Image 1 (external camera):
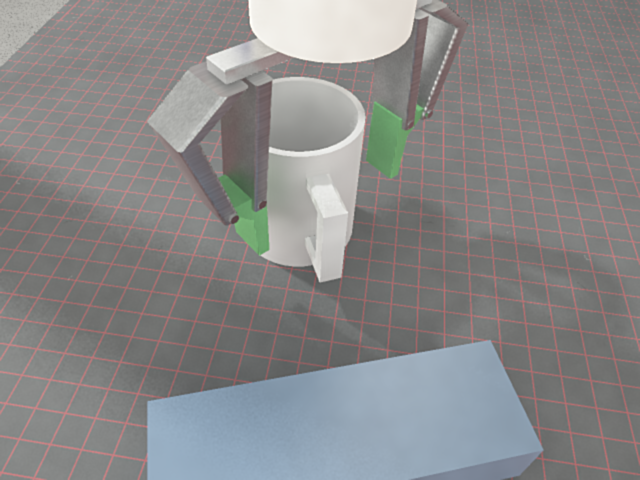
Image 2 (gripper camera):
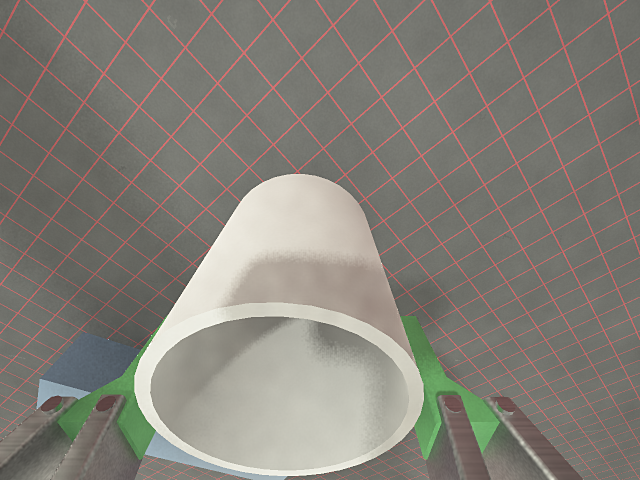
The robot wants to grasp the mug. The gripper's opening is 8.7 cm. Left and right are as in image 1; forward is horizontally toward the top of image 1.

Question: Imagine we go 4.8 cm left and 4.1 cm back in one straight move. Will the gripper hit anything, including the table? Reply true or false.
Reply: true
